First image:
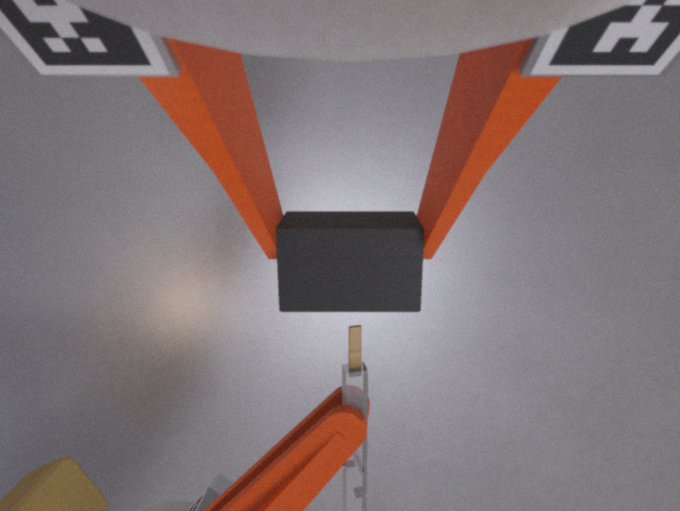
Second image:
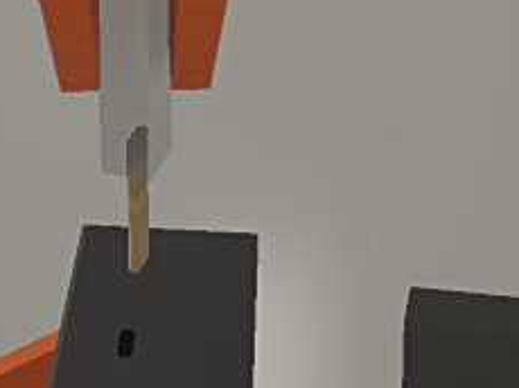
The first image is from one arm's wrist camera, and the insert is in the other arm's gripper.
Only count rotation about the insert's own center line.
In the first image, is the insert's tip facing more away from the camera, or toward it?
Toward
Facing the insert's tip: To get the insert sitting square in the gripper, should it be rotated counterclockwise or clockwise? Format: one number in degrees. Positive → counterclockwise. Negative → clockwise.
-21
